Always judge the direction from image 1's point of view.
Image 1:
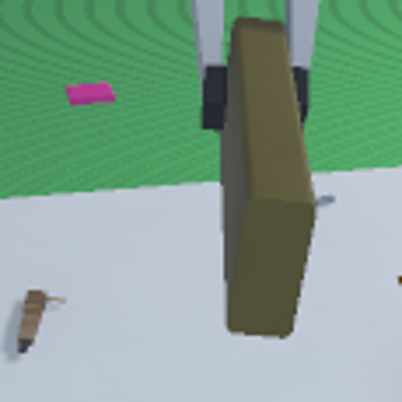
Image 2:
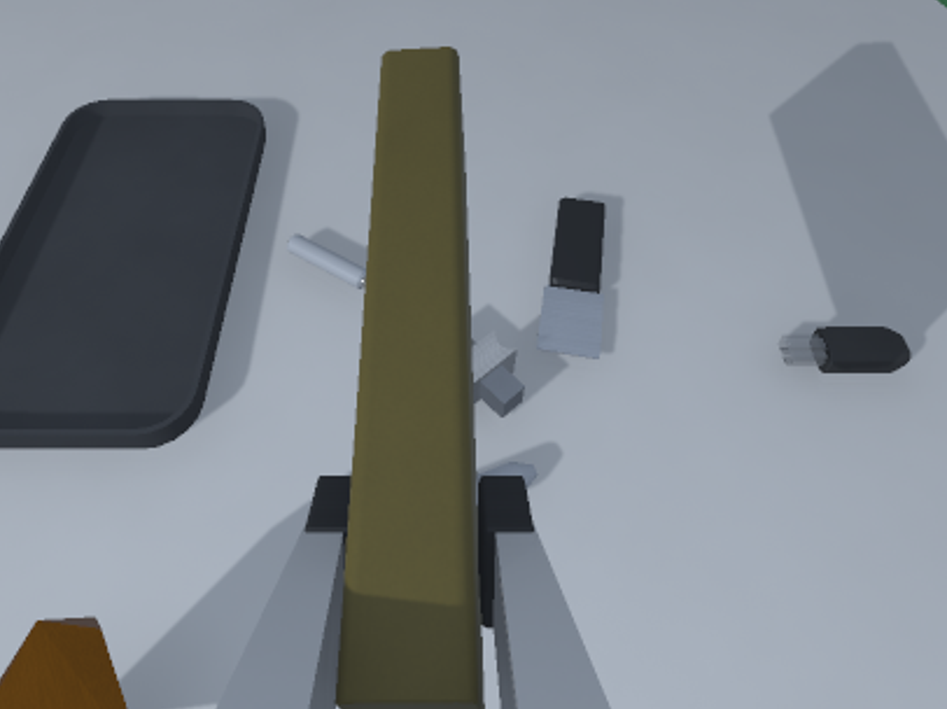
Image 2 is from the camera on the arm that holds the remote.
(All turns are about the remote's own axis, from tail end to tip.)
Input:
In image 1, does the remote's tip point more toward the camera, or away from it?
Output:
Toward
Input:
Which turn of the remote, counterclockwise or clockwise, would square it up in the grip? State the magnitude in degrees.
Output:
4° counterclockwise
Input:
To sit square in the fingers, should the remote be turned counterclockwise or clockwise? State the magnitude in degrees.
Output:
4° counterclockwise
